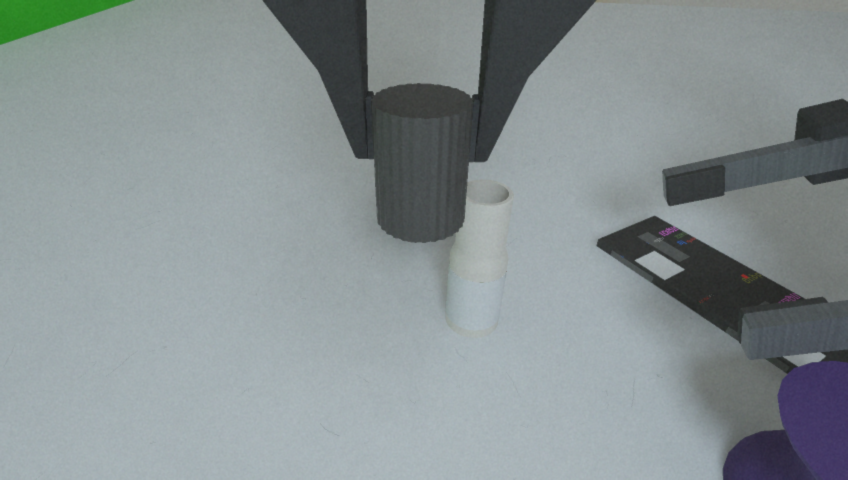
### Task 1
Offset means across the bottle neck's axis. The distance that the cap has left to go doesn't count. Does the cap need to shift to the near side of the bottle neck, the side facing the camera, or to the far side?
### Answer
far

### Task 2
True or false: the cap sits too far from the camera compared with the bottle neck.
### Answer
False

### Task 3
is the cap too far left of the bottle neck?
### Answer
yes

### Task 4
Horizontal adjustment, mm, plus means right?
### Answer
18.1 mm

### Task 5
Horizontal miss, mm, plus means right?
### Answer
-18.1 mm
